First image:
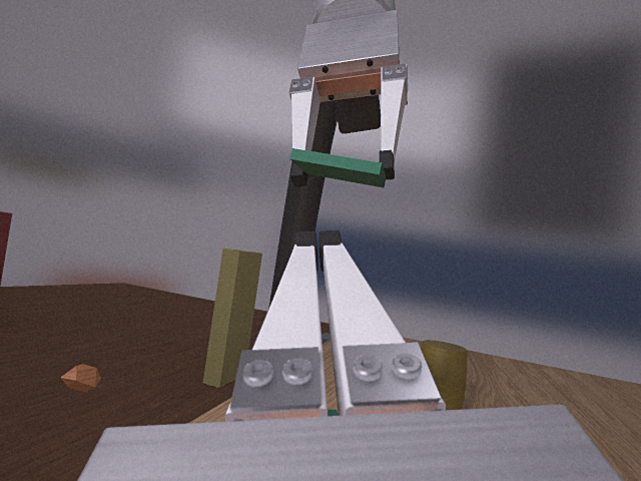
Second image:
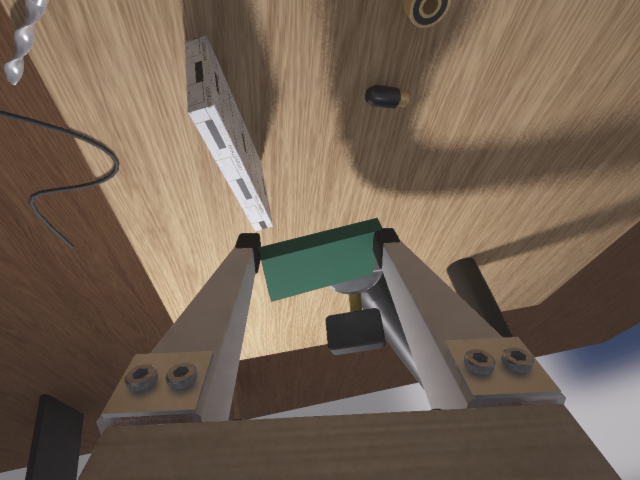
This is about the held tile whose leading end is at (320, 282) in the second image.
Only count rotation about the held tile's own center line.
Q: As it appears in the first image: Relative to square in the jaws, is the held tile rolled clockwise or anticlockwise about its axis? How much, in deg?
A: 15° clockwise

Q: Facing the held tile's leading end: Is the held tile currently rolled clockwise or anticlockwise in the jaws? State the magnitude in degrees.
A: 15° clockwise

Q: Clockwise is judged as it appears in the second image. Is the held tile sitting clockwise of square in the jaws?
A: No
